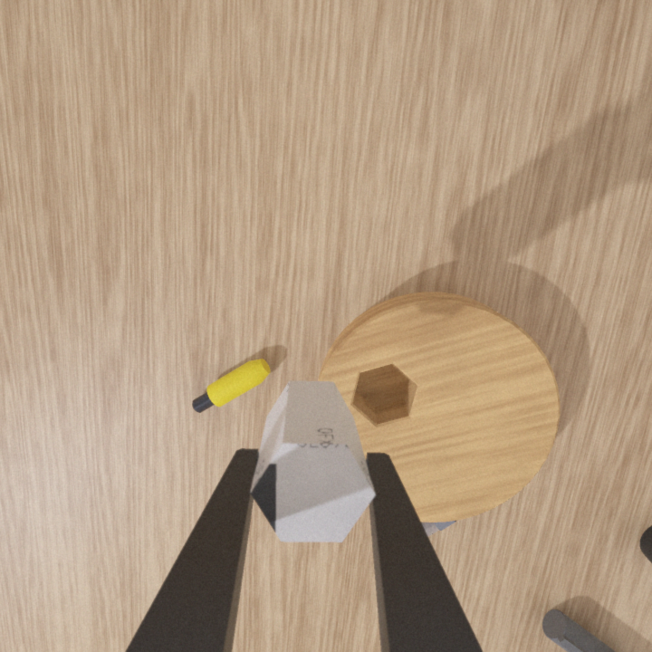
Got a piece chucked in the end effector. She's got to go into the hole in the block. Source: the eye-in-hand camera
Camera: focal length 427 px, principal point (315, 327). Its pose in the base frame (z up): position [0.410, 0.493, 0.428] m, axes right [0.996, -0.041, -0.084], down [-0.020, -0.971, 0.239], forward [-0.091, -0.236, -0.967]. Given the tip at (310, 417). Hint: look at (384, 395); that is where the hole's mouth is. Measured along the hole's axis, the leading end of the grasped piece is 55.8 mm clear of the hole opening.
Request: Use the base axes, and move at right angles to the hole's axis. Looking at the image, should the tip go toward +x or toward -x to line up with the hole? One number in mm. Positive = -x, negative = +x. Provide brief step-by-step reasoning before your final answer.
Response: Move to the right ≈ 31.8 mm, along [1.00, -0.02, 0.00]
Move away from the viewer ≈ 14.4 mm, along [-0.02, -1.00, 0.00]
x: 31.8 × 1.0 + 14.4 × -0.02 = 31.5 mm
=> -31.5
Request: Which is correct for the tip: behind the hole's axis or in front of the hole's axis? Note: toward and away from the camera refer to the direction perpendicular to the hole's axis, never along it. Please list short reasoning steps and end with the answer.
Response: Tip at (310, 417), hole at (384, 395)
Gap along the axis ≈ 55.8 mm
Pushed straight in, it lands at (321, 367)
Its miss has a component of 27.0 px toward the viewer
Scale that way ≈ 1.87 px/mm
Offset = 27.0 / 1.87 = 14.4 mm
=> in front
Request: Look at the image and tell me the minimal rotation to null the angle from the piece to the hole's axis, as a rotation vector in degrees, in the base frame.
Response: [2, -6, 0]
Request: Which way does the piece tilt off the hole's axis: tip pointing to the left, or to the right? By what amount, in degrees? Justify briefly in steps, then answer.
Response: Tip at (310, 417)
30 mm back along its center line: (311, 456)
If it were straight, that would be at (301, 460)
The difference has a component of 10.6 px to the right
At about 3.25 px/mm, that's 10.6 / 3.25 = 3.3 mm
Its tail end leans asin(3.3 / 30) = 6° that way, so its tip points to the left
=> left, 6°
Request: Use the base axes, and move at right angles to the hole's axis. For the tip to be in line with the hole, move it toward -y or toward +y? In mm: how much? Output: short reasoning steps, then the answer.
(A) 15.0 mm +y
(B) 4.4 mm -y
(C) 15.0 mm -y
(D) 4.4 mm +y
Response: Move to the right ≈ 31.8 mm, along [1.00, -0.02, 0.00]
Move away from the viewer ≈ 14.4 mm, along [-0.02, -1.00, 0.00]
y: 31.8 × -0.02 + 14.4 × -1.0 = -15.0 mm
=> C
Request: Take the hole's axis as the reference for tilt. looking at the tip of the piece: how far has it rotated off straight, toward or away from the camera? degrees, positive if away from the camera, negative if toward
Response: +2°
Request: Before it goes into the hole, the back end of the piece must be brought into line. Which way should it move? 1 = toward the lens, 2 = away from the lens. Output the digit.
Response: 2
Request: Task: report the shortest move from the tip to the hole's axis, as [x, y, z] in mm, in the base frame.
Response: [31.6, -14.9, 0.0]
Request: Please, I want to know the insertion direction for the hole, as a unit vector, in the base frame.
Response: [0.00, 0.00, -1.00]
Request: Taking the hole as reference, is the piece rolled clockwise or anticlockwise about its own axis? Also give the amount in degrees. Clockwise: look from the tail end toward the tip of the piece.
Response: clockwise, 20°
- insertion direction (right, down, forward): [0.08, -0.24, 0.97]
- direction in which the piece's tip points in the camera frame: [-0.02, -0.20, 0.98]
